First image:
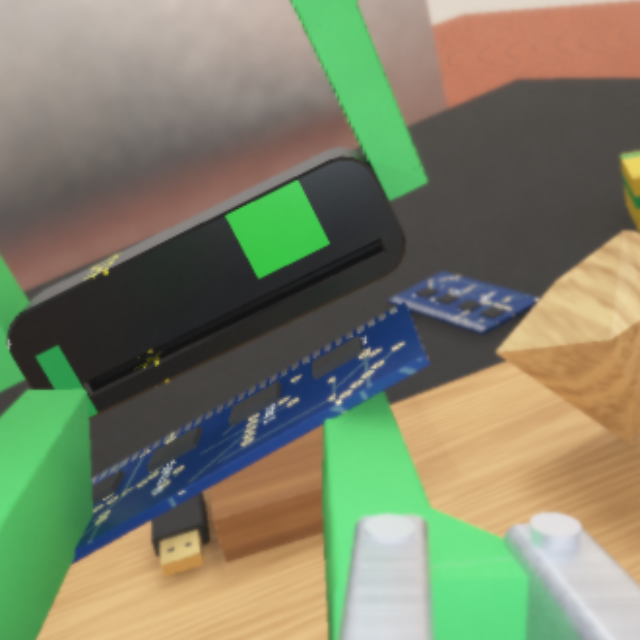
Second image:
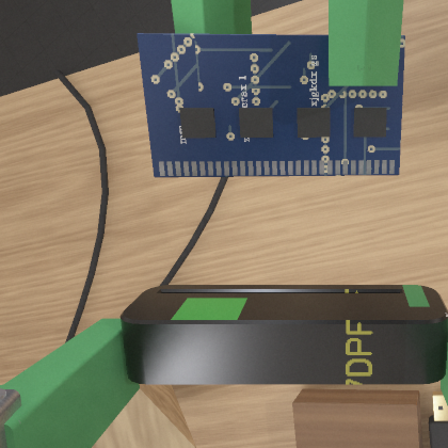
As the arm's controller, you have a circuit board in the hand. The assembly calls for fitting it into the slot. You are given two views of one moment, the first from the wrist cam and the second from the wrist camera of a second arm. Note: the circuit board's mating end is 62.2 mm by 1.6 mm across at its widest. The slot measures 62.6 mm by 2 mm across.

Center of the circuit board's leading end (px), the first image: (240, 399)
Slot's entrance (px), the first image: (233, 318)
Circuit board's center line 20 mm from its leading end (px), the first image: (227, 441)
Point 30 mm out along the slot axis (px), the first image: (222, 371)
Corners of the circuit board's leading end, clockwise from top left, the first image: (81, 483), (398, 304), (403, 312), (86, 491)
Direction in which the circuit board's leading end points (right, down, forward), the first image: [0.00, -0.15, 0.99]
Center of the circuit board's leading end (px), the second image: (278, 175)
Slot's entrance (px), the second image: (280, 291)
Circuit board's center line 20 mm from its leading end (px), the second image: (275, 94)
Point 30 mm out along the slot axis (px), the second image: (276, 176)
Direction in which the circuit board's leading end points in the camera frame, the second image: [-0.01, 0.94, 0.35]
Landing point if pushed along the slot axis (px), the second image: (282, 283)
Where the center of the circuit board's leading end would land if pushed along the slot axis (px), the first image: (248, 343)
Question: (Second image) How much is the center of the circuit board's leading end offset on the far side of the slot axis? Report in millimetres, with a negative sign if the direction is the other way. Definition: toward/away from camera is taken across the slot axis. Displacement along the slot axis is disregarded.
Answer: 6
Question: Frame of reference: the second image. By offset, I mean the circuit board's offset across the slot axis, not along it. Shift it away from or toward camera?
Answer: Toward
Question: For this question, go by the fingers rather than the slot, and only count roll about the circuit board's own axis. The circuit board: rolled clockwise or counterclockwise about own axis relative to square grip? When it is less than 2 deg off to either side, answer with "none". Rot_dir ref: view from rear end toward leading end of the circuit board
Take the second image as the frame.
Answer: Counterclockwise
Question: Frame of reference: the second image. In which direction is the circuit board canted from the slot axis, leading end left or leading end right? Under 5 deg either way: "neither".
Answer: neither
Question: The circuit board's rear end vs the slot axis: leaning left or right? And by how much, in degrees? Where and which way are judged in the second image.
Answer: 0.2 deg left
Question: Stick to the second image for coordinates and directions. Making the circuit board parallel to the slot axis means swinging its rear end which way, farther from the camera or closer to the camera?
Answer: Farther
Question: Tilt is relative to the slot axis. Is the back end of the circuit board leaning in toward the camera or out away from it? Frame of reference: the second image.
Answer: toward
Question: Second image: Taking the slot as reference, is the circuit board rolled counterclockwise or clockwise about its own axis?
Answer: Counterclockwise
